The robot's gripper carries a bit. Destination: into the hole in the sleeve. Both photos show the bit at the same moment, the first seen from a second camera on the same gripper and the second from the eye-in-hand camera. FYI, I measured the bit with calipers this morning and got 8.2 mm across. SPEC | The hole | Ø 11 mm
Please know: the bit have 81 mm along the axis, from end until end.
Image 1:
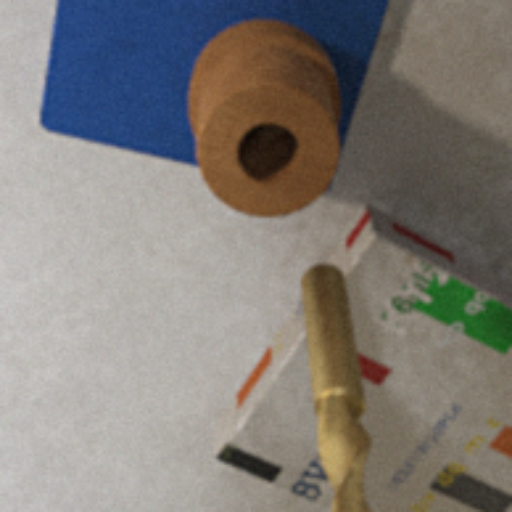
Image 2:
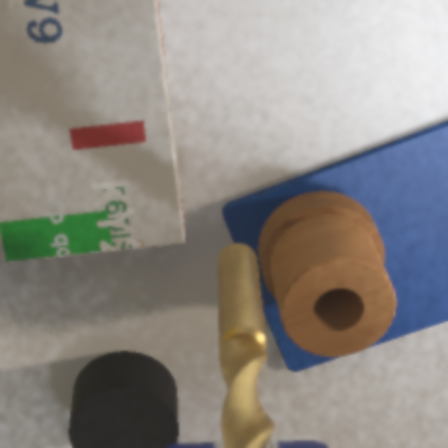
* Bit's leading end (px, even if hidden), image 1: (322, 279)
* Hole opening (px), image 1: (268, 153)
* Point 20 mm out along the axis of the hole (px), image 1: (272, 203)
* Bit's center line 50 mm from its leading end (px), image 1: (348, 471)
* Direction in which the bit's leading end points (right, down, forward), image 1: [-0.05, -0.61, 0.79]
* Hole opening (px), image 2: (338, 309)
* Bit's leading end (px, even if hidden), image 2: (236, 260)
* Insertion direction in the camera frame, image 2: [-0.02, -0.47, 0.88]
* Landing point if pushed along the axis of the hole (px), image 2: (236, 256)
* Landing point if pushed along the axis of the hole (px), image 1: (322, 275)

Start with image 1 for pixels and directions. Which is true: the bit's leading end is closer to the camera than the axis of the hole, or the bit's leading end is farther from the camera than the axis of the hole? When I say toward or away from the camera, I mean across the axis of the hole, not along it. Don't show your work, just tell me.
Farther

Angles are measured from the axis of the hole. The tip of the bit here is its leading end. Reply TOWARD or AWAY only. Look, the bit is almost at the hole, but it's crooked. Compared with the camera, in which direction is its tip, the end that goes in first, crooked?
TOWARD
